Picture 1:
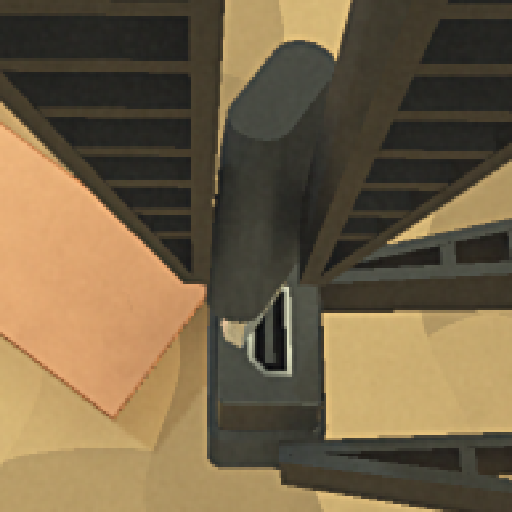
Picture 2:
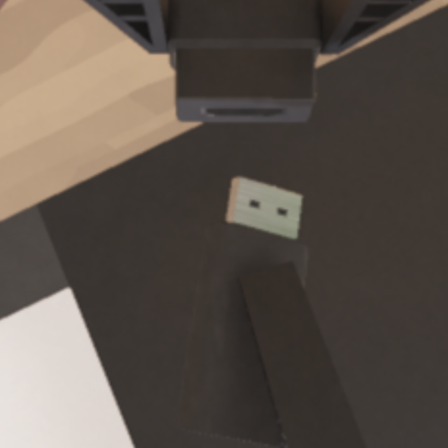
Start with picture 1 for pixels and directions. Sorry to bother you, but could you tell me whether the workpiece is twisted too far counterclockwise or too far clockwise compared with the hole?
Clockwise
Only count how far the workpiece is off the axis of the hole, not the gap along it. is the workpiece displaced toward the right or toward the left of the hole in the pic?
toward the left
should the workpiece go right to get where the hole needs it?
yes
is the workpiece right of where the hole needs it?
no
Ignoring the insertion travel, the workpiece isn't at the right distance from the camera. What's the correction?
Move it farther from the camera.
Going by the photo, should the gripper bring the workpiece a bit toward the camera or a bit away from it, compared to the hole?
A bit away from the camera, 4.4 mm.
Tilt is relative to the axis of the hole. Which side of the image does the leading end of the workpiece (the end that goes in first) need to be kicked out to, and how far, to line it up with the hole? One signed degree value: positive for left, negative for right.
-2°
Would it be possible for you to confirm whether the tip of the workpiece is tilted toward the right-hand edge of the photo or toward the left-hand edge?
It is tilted toward the left-hand edge.
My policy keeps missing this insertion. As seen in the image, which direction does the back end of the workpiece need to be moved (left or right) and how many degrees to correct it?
Left, 2 degrees
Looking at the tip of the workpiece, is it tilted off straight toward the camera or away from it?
Toward
